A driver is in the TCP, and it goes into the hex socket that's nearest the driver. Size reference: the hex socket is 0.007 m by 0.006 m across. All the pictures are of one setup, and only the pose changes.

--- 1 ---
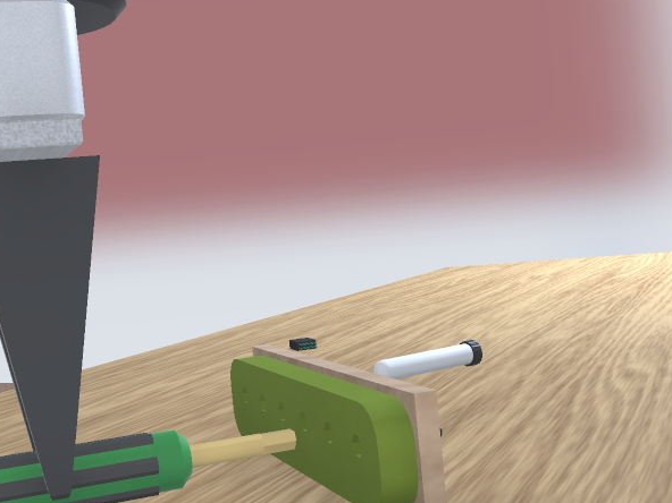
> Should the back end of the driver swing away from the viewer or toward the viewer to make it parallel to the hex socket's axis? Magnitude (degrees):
0°
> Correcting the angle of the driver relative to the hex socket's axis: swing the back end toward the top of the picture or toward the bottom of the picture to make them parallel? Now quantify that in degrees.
0°

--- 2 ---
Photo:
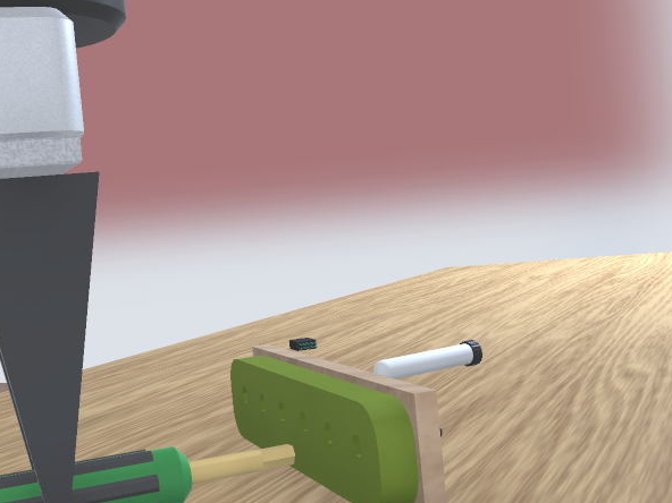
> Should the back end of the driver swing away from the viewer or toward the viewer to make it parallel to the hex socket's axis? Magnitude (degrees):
2° away
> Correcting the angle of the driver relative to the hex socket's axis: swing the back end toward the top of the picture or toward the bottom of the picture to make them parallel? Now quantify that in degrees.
1° up

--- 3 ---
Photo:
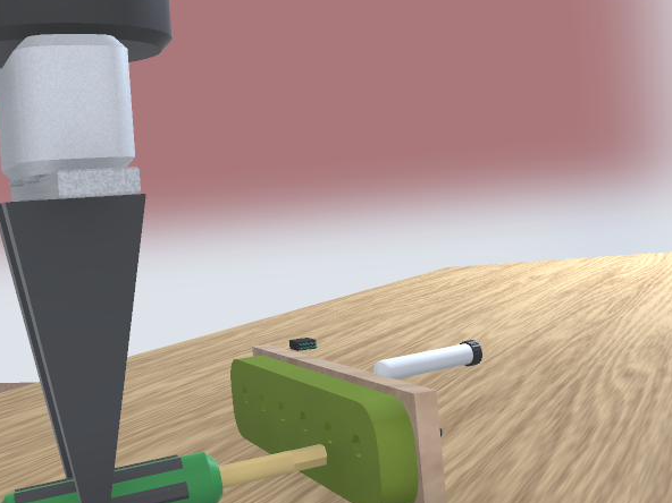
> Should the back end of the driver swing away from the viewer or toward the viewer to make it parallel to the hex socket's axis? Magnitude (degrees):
5° toward
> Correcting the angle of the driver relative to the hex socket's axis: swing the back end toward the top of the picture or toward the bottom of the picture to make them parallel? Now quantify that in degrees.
2° up

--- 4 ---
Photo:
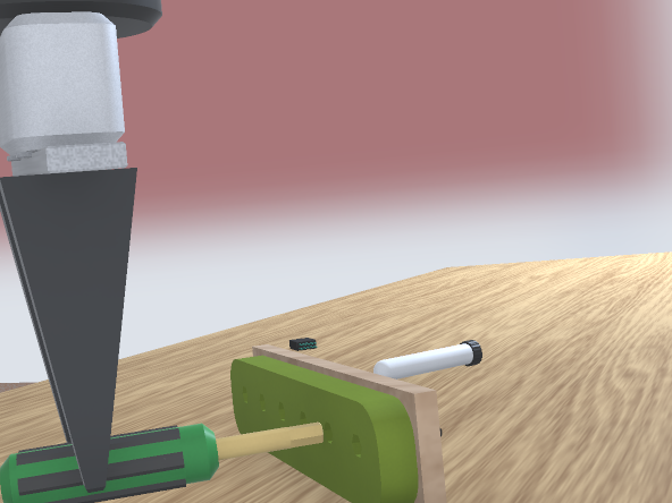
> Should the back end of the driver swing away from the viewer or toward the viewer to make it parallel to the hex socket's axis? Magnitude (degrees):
9° toward
